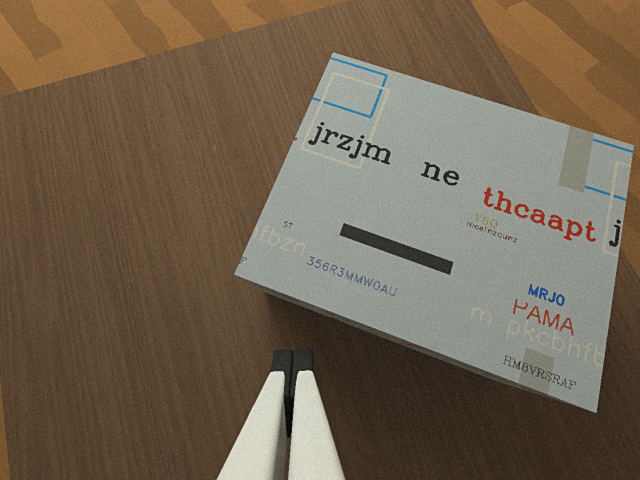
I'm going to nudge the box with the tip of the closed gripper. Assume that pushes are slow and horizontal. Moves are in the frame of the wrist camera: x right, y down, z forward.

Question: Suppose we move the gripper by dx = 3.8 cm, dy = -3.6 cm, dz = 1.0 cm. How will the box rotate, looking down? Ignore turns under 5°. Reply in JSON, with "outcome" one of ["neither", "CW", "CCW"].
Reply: {"outcome": "neither"}
